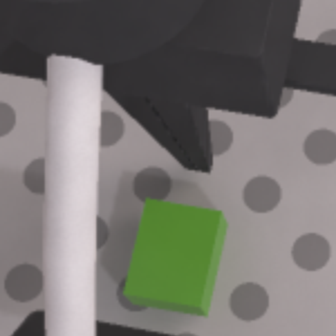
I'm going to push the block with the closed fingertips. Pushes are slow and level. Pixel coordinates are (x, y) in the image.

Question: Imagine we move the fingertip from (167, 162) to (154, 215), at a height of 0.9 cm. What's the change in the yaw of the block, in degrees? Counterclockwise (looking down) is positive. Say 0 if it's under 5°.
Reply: 6
